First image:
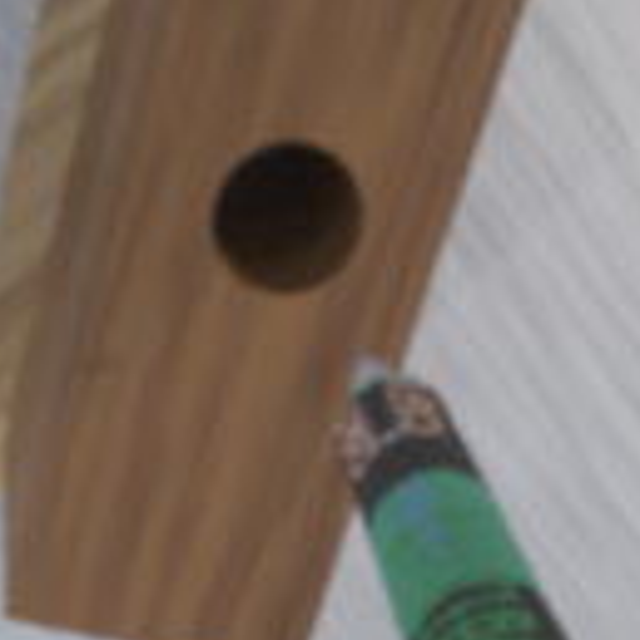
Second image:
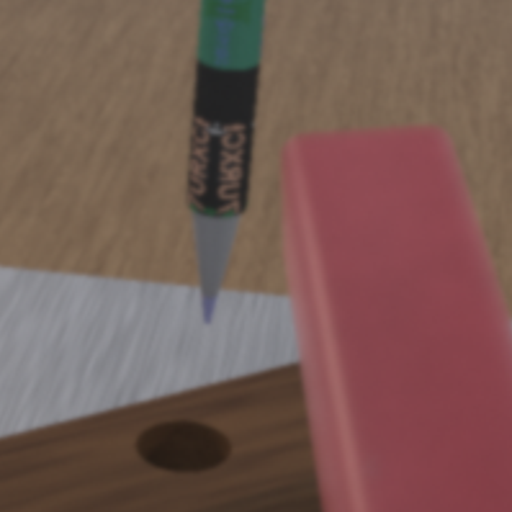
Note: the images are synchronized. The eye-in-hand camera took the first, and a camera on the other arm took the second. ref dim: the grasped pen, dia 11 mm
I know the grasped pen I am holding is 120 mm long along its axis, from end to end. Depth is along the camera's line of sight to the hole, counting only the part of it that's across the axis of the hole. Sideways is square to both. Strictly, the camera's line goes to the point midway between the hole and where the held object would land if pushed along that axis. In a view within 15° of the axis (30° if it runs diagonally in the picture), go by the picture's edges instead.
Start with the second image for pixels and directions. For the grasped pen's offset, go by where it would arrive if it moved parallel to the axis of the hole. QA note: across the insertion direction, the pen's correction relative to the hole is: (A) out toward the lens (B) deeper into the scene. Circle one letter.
A
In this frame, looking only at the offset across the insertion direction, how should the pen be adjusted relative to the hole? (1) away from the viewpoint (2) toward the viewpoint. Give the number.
2
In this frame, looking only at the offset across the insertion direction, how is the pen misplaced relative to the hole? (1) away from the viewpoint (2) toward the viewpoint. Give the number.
1
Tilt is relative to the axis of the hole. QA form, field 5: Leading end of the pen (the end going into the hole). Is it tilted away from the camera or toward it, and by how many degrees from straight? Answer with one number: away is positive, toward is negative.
3°
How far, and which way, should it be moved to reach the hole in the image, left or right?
3.2 mm left
